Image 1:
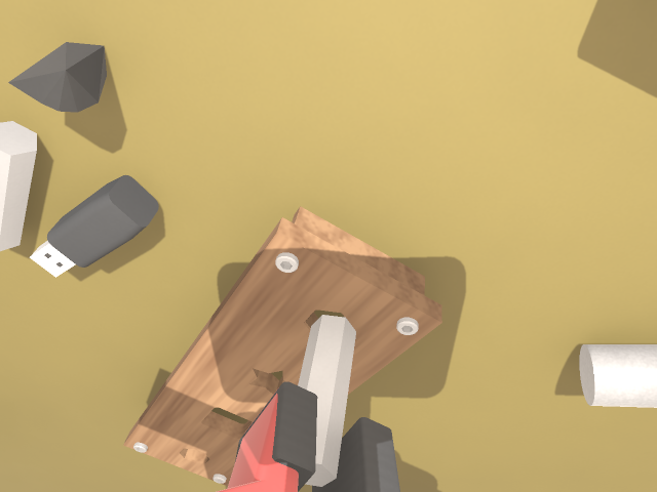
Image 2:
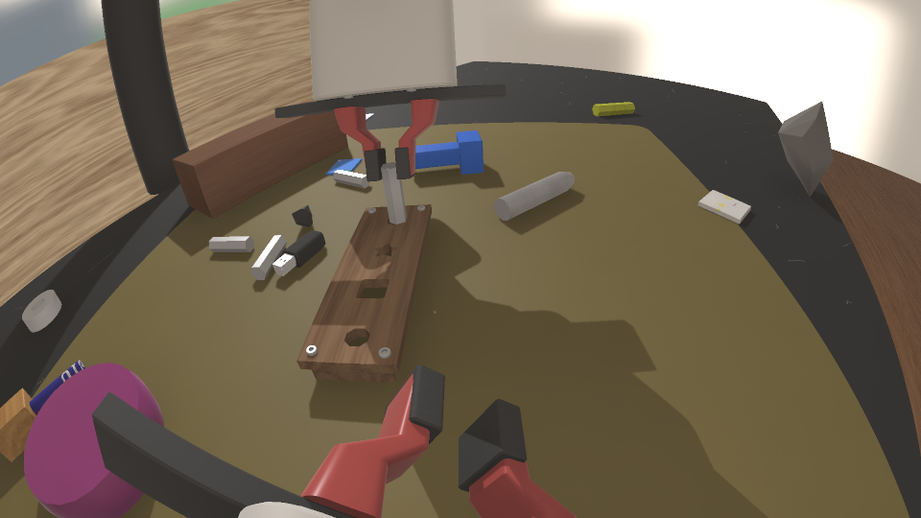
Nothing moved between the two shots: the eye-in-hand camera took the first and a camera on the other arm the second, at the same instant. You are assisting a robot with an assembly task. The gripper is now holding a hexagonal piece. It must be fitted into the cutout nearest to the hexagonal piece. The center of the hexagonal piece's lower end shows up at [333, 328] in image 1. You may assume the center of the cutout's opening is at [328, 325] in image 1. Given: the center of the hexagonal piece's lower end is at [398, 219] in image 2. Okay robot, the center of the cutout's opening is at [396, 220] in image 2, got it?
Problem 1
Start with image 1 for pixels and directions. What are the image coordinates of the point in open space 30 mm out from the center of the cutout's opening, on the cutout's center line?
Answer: [304, 445]
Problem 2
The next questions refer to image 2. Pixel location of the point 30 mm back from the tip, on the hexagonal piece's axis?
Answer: [391, 173]
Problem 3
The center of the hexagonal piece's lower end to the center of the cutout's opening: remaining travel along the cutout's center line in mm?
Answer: 0.2 mm
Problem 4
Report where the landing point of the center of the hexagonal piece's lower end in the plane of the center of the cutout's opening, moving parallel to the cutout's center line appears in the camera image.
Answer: [398, 220]
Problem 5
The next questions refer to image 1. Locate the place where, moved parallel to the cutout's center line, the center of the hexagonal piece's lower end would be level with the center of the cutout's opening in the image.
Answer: [333, 328]
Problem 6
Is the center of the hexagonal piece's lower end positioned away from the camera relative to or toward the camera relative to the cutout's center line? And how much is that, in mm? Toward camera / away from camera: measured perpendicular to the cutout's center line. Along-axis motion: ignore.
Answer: away, 0.5 mm
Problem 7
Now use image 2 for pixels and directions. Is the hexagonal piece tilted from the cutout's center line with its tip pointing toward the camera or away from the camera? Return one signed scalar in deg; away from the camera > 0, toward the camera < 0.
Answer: 0
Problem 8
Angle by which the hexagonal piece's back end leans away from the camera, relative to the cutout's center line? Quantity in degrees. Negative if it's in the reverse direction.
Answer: 0
